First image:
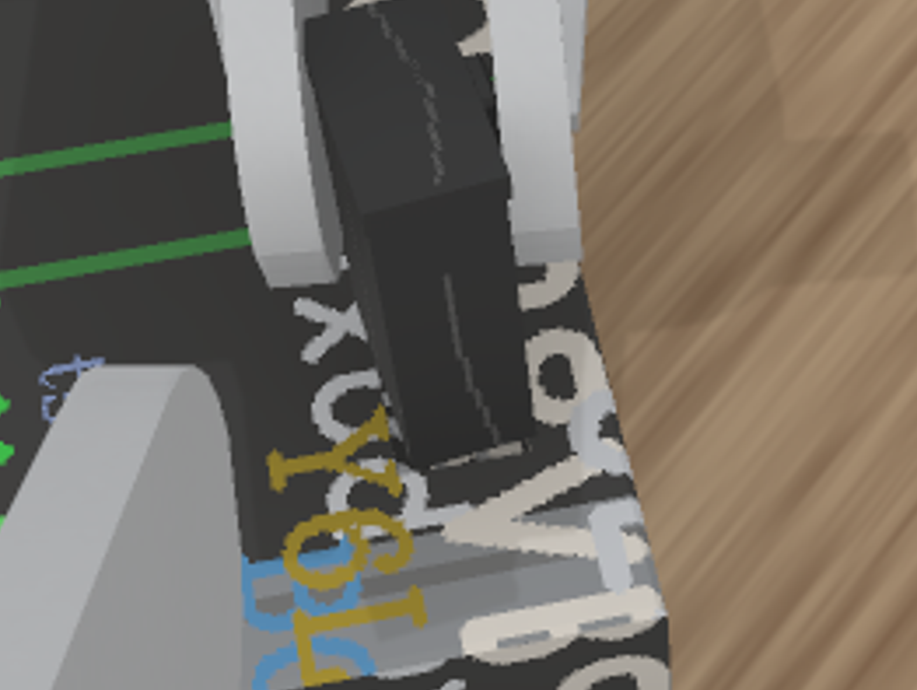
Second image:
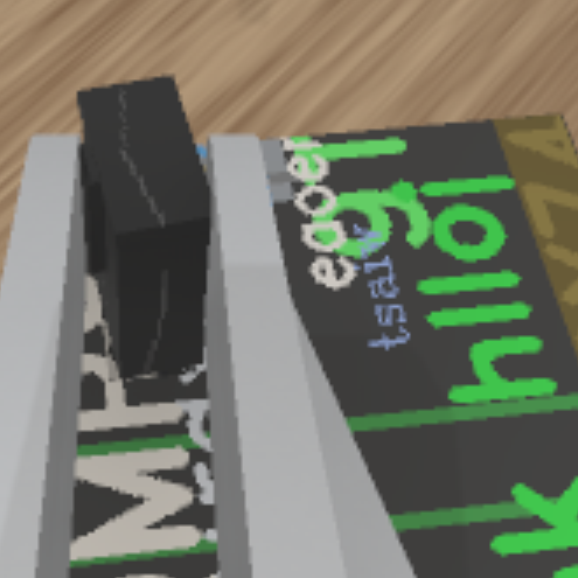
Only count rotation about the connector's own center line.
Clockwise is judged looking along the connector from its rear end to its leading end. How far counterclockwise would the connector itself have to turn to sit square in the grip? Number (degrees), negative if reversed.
-13
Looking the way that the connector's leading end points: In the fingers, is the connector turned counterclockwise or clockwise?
Counterclockwise
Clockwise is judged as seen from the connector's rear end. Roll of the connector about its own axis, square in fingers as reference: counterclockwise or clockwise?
Counterclockwise
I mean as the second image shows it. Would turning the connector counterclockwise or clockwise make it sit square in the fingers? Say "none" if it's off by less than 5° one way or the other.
Clockwise
